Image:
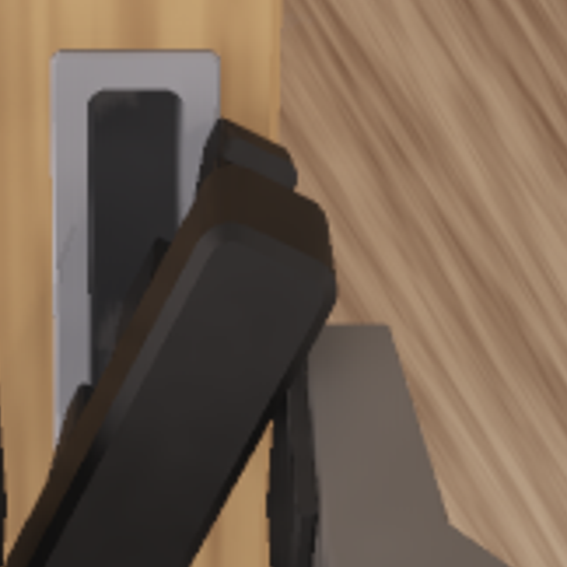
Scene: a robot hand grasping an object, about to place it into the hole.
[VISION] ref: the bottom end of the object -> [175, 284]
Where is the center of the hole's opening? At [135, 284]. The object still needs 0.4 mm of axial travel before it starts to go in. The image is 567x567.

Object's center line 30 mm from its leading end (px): [158, 429]
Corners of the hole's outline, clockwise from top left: [86, 89], [184, 89], [181, 469], [89, 469]
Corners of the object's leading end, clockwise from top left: [219, 115], [291, 150], [133, 445], [64, 412]
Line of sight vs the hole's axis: 23 deg
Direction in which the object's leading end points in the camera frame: [0.07, -0.21, 0.98]
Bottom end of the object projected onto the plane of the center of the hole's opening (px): [175, 282]
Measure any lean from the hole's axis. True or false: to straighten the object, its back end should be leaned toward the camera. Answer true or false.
false
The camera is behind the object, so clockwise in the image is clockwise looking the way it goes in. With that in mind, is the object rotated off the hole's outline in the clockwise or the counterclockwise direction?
It's rotated off in the clockwise direction.
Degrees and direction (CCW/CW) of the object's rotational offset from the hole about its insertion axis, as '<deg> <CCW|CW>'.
26 CW
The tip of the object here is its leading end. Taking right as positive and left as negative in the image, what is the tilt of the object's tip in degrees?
4°
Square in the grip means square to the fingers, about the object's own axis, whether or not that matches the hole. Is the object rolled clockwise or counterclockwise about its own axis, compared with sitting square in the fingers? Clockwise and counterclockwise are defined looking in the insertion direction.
Clockwise
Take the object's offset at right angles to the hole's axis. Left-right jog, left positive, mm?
3.7 mm
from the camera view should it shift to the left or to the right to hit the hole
to the left
